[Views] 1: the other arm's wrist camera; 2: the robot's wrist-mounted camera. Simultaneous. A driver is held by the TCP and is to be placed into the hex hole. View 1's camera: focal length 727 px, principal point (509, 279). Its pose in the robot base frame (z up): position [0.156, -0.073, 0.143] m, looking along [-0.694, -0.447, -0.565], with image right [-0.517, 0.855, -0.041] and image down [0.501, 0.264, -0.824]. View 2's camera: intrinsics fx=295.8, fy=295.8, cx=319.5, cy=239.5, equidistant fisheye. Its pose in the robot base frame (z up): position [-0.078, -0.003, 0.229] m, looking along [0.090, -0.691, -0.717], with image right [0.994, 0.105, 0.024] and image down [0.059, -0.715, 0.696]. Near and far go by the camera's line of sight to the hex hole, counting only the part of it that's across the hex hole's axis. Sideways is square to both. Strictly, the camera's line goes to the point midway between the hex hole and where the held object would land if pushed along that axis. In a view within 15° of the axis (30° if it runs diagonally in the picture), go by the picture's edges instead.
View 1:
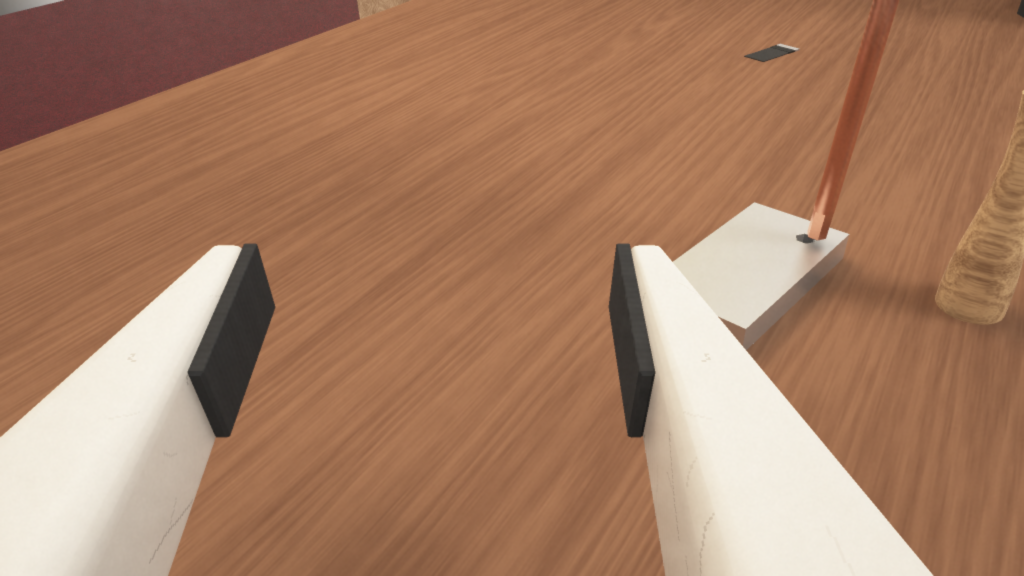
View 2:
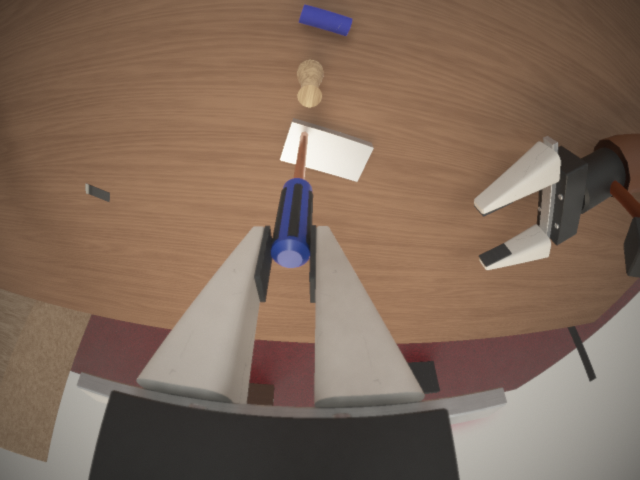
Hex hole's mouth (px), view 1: (805, 238)
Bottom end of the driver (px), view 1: (816, 236)
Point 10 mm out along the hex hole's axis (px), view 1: (810, 212)
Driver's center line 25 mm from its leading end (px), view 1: (836, 169)
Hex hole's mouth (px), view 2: (303, 137)
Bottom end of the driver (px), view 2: (304, 134)
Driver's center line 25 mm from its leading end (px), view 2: (302, 147)
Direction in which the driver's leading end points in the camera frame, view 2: [0.00, -0.66, 0.75]
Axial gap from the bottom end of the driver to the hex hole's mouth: 2.1 mm
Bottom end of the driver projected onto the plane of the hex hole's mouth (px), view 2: (304, 133)
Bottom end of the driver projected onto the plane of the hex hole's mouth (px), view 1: (815, 241)

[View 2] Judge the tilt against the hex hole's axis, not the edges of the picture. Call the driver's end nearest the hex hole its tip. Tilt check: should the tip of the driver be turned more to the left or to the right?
left

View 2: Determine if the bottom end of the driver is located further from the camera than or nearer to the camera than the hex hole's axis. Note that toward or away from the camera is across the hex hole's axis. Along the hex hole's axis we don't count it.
Nearer

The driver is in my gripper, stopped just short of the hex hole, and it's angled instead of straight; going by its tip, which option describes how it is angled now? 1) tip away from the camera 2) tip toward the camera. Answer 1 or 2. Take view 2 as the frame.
1

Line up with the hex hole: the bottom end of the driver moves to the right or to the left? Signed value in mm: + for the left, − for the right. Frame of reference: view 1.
+3.2
